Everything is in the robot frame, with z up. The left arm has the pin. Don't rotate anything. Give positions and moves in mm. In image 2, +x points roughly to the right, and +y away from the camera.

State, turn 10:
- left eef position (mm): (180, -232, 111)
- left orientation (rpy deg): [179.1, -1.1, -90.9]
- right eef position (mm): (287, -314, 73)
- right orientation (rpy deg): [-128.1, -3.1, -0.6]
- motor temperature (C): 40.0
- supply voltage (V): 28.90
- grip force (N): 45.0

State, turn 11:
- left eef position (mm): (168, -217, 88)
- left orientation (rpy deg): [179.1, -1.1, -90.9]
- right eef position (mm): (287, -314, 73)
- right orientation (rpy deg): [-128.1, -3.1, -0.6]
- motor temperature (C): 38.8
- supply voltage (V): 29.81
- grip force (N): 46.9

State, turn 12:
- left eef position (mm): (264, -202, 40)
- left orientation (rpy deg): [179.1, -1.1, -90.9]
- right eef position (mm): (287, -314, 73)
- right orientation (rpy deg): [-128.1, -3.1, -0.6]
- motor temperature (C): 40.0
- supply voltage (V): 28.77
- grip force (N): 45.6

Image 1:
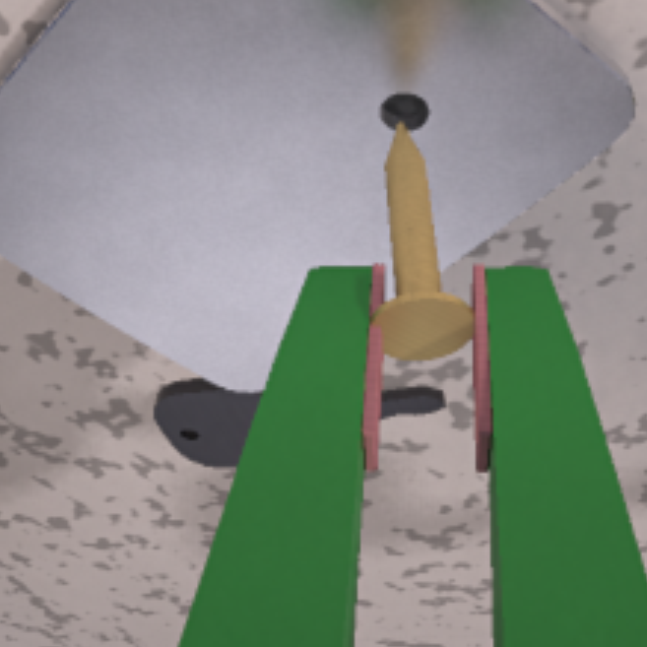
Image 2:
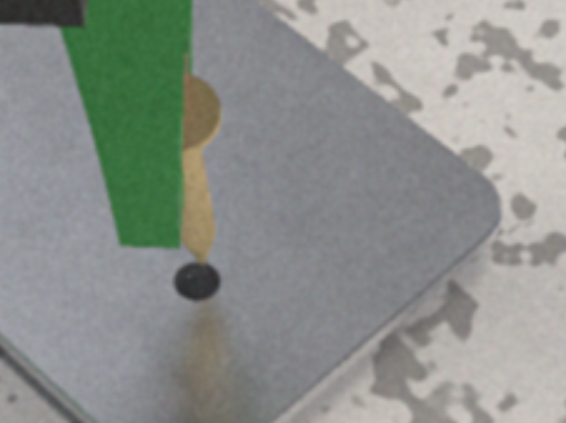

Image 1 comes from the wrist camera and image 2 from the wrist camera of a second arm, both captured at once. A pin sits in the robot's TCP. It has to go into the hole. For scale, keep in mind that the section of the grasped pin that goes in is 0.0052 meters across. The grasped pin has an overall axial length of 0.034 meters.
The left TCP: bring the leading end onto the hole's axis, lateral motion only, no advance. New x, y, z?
(263, -202, 40)
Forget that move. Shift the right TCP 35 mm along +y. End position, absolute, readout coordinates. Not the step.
(287, -279, 73)
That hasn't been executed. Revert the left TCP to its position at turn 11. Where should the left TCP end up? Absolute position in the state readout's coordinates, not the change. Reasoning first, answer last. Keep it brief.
Now at (264, -202, 40)
Move by (-96, -15, 48)
x: 264 - 96 = 168
y: -202 - 15 = -217
z: 40 + 48 = 88
=> (168, -217, 88)
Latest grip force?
45.6 N
